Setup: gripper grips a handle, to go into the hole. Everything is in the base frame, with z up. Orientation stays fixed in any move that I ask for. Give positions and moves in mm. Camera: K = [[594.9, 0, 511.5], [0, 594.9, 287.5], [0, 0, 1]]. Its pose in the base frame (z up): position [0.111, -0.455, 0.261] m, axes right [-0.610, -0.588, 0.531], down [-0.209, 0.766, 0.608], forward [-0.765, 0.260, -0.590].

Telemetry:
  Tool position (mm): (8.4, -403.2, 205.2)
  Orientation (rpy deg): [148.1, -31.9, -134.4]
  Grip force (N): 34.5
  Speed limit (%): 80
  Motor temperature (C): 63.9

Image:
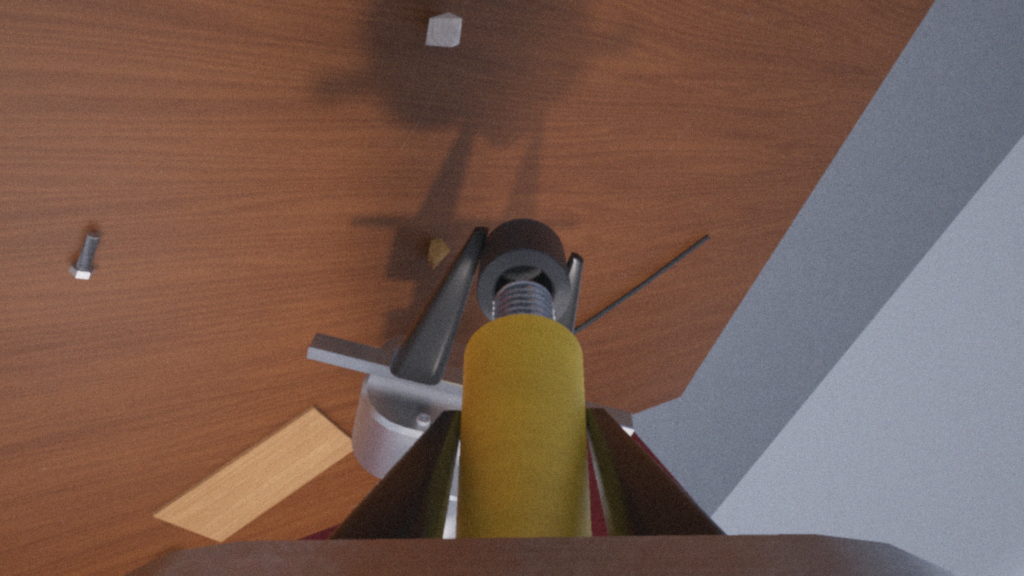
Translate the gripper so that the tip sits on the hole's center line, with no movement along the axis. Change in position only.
(-3.8, 5.2, 2.1)
